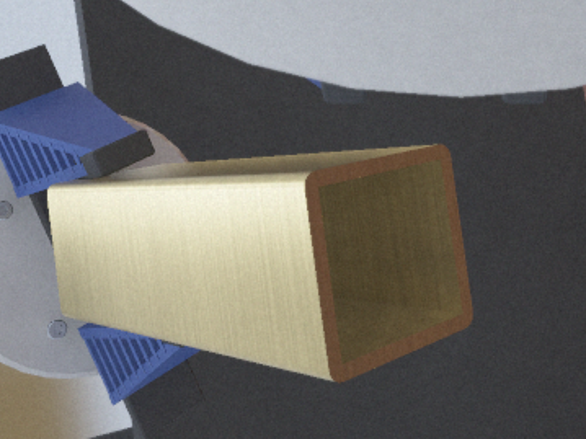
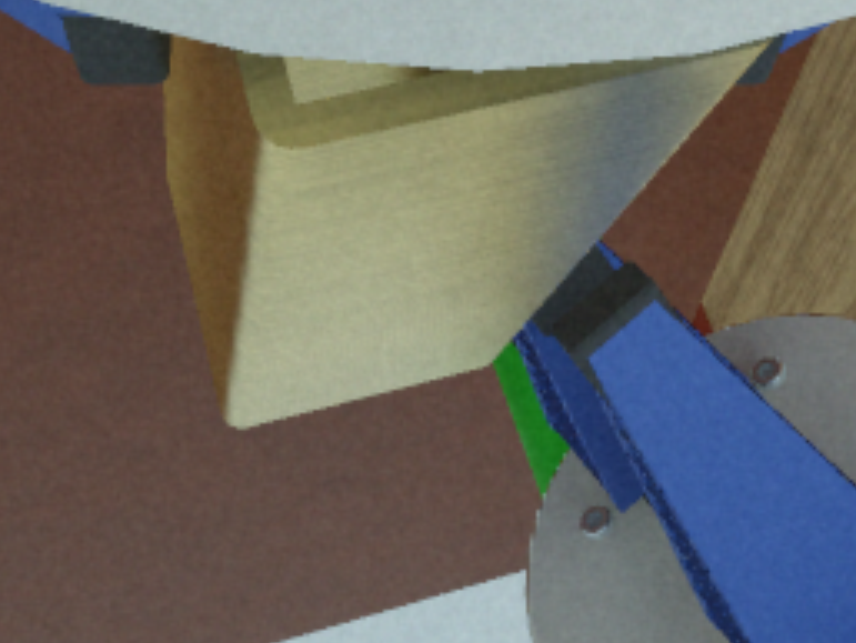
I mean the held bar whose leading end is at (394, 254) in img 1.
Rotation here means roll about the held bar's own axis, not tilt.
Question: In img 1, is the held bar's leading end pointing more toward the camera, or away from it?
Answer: toward

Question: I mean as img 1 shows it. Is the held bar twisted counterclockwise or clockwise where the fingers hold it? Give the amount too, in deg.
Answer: clockwise, 15°

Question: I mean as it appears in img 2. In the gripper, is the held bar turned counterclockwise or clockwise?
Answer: counterclockwise
